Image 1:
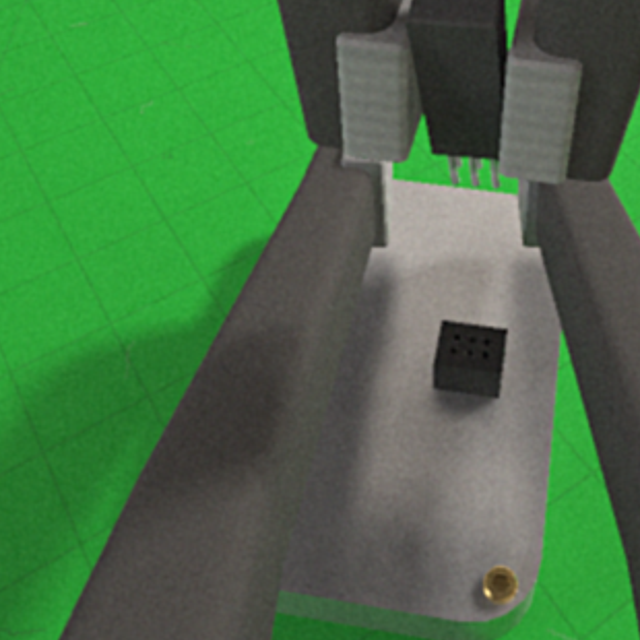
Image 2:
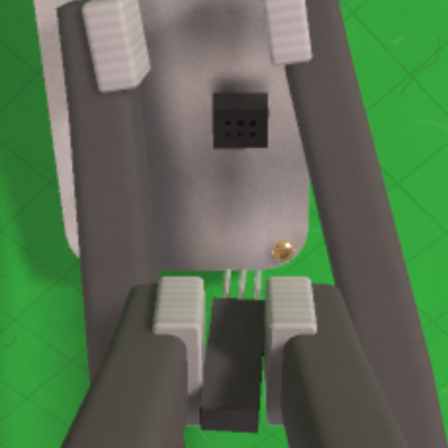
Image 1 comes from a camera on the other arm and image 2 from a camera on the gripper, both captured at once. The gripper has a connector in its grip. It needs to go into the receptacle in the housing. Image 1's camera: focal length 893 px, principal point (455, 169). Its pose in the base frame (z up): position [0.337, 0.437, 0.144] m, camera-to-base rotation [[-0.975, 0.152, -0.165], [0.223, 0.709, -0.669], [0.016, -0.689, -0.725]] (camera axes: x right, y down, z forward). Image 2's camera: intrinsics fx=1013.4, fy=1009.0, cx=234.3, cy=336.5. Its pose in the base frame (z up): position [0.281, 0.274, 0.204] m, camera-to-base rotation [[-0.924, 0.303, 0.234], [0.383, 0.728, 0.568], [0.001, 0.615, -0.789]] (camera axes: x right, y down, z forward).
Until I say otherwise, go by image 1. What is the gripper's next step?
Tilt the connector's tail end 5° right and 10° farther from the camera, pivoting on its tip. Move the connector 4.5 mm farther from the camera. Then push it straight in.
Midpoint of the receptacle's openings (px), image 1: (471, 346)
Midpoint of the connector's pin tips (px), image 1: (477, 174)
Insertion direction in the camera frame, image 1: [-0.02, 0.69, 0.72]
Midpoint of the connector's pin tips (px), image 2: (243, 276)
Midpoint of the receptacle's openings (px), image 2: (240, 129)
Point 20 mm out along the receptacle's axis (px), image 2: (241, 177)
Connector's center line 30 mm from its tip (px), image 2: (229, 419)
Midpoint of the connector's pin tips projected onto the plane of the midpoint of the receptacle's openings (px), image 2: (241, 149)
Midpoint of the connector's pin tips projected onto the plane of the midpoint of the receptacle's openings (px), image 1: (467, 370)
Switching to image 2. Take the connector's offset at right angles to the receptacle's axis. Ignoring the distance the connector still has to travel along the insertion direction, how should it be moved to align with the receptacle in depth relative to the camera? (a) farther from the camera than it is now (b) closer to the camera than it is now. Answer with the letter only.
b
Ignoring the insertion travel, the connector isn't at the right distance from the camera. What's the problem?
It's too far from the camera.
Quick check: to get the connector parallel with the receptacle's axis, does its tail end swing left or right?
Right
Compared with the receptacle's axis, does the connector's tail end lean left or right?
Left
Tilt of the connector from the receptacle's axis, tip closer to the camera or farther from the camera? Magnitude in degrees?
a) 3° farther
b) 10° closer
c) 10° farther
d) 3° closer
b
